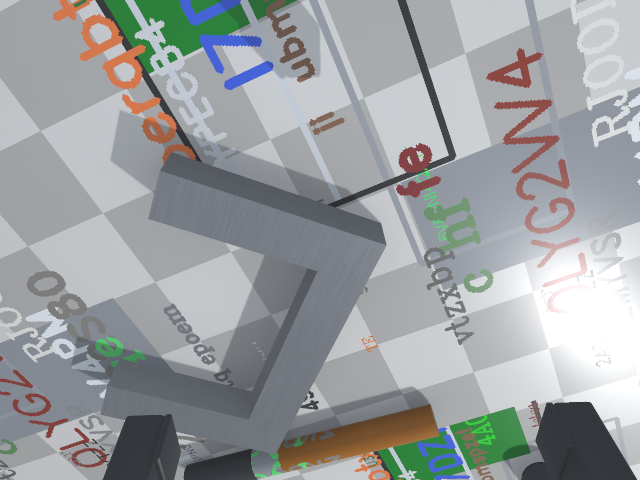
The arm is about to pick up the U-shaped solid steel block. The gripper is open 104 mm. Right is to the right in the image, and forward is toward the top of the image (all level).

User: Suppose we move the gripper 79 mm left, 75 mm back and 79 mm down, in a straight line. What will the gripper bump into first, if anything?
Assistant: The U-shaped solid steel block
